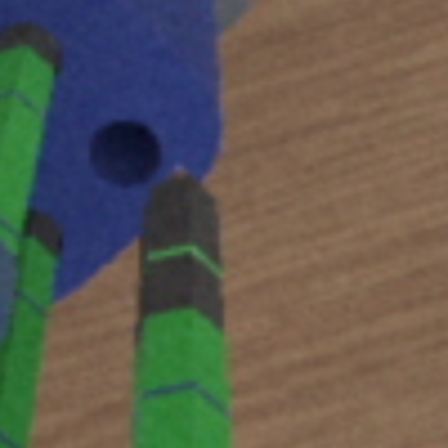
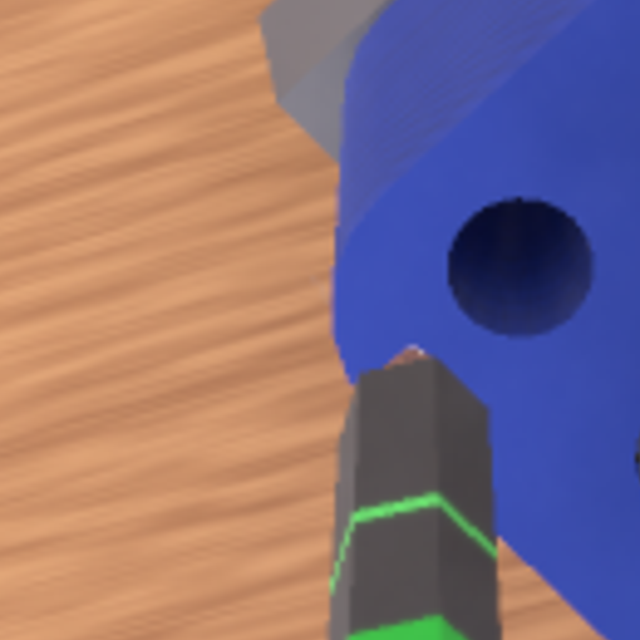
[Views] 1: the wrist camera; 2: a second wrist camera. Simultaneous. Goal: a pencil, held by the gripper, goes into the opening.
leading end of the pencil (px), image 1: (179, 172)
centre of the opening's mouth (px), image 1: (125, 154)
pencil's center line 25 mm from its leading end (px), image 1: (179, 250)
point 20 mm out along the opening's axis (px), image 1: (119, 215)
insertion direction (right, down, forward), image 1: [0.00, -0.40, 0.92]
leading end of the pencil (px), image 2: (413, 352)
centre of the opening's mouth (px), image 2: (520, 268)
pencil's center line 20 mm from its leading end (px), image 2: (413, 471)
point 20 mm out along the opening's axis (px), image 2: (531, 363)
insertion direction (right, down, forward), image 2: [0.00, -0.33, 0.94]
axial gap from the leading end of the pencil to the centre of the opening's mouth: 11.3 mm
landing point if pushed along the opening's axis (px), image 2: (412, 299)
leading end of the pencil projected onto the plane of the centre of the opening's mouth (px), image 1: (179, 139)

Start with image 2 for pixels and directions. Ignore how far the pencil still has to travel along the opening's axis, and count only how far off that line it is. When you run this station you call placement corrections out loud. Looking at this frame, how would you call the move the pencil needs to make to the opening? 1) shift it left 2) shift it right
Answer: 2

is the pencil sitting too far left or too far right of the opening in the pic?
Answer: too far left

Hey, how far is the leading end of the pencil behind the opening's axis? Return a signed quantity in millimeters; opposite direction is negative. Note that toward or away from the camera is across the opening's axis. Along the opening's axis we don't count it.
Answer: 1.9

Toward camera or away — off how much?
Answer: 1.9 mm away from the camera.

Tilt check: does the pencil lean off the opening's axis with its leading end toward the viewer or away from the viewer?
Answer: toward

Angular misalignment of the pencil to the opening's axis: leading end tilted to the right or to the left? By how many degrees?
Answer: 0°

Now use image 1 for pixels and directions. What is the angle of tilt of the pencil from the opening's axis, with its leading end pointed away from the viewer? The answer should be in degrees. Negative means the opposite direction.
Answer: 2

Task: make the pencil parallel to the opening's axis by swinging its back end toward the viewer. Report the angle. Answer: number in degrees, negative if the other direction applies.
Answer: -2

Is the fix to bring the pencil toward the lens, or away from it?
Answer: Away from the lens, 2.8 mm.
